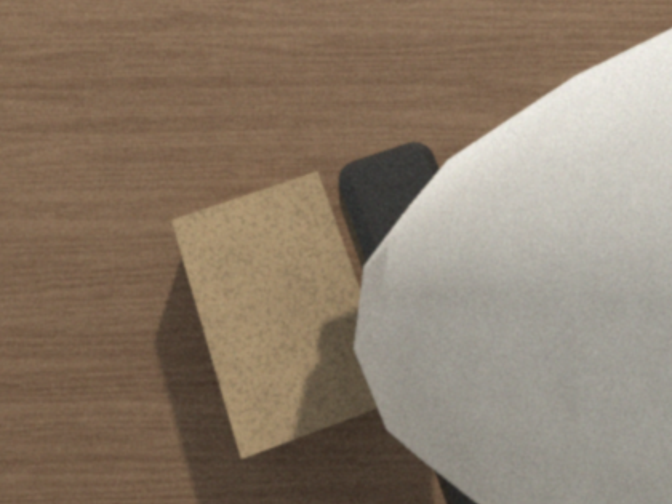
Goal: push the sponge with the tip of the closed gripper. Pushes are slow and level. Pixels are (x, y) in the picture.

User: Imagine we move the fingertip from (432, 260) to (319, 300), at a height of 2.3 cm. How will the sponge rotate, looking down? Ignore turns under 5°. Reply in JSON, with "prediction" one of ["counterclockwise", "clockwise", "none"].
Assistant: {"prediction": "none"}
